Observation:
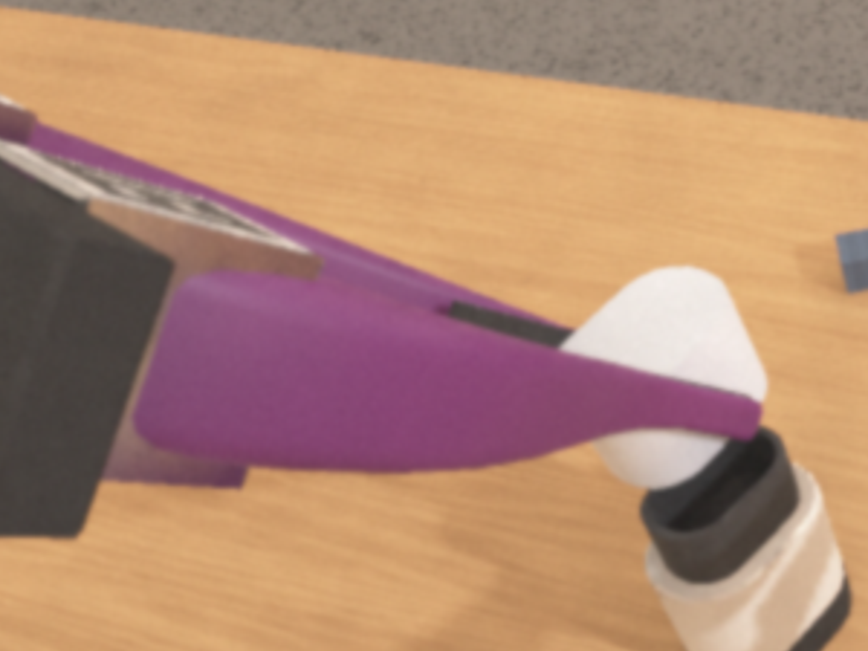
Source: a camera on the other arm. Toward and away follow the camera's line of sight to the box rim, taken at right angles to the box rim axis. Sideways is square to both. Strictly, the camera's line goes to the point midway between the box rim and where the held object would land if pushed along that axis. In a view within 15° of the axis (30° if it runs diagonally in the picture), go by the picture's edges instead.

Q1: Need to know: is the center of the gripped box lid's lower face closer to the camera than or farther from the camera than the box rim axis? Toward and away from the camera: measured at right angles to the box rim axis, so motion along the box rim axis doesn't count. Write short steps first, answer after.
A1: Leading end at [688, 417], box rim at [713, 478]
Gap along the axis ≈ 1.7 mm
Pushed straight on, it lands at [690, 424]
Its miss has a component of 58.3 px farther from the camera
Scale that way ≈ 4.16 px/mm
Offset = 58.3 / 4.16 = 14.0 mm
Answer: Farther
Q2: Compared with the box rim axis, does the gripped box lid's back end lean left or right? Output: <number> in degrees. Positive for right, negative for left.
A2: -5
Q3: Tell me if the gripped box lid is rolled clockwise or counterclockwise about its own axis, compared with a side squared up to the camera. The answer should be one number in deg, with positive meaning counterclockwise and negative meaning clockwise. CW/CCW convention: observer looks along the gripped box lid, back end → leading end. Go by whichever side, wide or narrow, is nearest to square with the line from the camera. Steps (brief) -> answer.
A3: Across its leading end, its midline runs from [625, 482] to [746, 357]
Square to the camera, that would run from [603, 460] to [768, 376]
So it's rolled about 26° counterclockwise
Answer: 26
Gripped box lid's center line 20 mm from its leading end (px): [642, 337]
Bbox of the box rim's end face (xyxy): [639, 421, 785, 540]
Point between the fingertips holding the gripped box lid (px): [696, 392]
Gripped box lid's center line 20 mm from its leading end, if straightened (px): [650, 328]
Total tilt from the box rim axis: 6°
